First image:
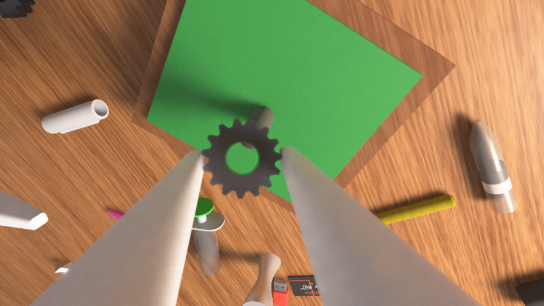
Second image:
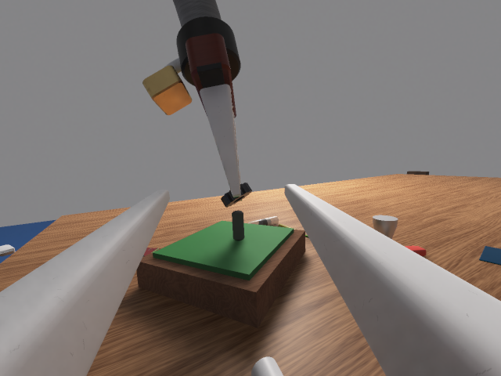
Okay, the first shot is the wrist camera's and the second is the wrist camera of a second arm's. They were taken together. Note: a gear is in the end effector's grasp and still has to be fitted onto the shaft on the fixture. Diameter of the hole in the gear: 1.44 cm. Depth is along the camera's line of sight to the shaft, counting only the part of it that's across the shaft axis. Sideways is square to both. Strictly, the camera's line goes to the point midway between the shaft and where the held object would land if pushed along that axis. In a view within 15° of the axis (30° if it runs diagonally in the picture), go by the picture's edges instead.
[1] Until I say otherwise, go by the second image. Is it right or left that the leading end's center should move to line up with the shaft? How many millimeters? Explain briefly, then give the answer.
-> Leading end at (239, 199), shaft at (237, 211)
Gap along the axis ≈ 13.6 mm
Pushed straight on, it lands at (239, 211)
Its miss has a component of 2.3 px right
Scale that way ≈ 0.91 px/mm
Offset = 2.3 / 0.91 = 2.5 mm
So: Left, 2.5 mm
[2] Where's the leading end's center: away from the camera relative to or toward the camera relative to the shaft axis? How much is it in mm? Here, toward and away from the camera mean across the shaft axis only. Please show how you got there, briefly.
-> The second image: leading end at (239, 199), shaft at (237, 211)
The first image: leading end at (242, 158), shaft at (249, 139)
Let g be the gap along the axis, d the offset away from the second image's camera, and s the offset to the right in the second image
s ≈ 2.6 mm
In the second image it looks 13.2 mm out along the axis: 0.97 g + 0.23 d = 13.2
In the first image it looks 1.2 mm across the axis (right is positive): 0.86 d + 0.5 s = 1.2
Solving: g = 13.6 mm, d = -0.1 mm
So: Toward, 0.1 mm
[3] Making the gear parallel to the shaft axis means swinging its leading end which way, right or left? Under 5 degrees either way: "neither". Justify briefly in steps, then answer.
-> Leading end at (239, 199)
10 mm back along its center line: (234, 191)
If it were straight, that would be at (238, 190)
The difference has a component of 4.4 px left
At about 0.91 px/mm, that's 4.4 / 0.91 = 4.8 mm
Its back end leans asin(4.8 / 10) = 29° that way, so its leading end points right
So: Left
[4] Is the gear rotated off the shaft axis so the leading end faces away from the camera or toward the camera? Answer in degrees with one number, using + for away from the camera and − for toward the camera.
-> -19
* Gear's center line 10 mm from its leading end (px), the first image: (242, 158)
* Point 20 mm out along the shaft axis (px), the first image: (238, 160)
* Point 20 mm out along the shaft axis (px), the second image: (236, 193)
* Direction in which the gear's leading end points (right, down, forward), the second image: [0.53, 0.83, -0.14]
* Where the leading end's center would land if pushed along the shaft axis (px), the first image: (250, 144)
